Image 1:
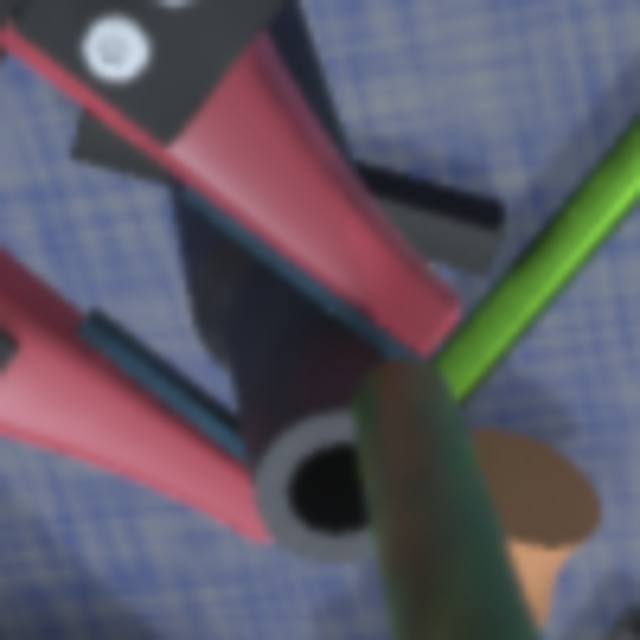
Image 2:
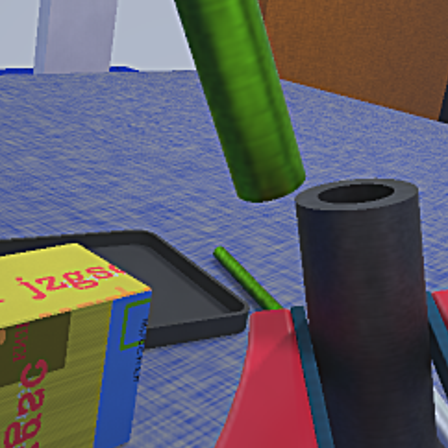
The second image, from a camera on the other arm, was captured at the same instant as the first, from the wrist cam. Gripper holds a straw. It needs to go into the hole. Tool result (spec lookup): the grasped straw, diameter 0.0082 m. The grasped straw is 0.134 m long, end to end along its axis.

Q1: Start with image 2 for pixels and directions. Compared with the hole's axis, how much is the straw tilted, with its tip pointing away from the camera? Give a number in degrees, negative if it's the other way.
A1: 15

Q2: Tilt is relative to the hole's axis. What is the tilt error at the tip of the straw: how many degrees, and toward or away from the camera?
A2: 15° away from the camera

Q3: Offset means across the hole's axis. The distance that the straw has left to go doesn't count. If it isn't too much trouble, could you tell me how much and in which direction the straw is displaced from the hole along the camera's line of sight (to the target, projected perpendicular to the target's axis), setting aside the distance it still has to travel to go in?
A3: 2.4 mm toward the camera

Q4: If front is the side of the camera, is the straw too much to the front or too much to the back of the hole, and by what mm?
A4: Too much to the front, 2.4 mm.

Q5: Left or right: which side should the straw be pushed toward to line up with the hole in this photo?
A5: right

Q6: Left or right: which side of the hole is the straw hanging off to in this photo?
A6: left

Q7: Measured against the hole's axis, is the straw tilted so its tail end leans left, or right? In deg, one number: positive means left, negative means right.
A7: 8

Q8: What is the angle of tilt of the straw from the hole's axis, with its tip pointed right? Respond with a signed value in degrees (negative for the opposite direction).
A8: 8
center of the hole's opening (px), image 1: (339,489)
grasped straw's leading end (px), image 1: (404,408)
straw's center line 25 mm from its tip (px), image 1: (422,478)
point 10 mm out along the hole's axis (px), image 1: (355,551)
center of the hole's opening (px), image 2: (355,193)
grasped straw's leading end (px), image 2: (270,183)
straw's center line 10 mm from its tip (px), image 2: (247,104)
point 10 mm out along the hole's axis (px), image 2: (347,108)
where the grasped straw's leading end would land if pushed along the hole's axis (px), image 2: (273,206)
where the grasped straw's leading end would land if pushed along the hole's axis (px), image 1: (399,393)

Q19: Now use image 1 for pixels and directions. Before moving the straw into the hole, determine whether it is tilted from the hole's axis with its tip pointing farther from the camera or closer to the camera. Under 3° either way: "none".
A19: farther

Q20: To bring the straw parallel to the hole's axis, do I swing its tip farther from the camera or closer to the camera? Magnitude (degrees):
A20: 17° closer
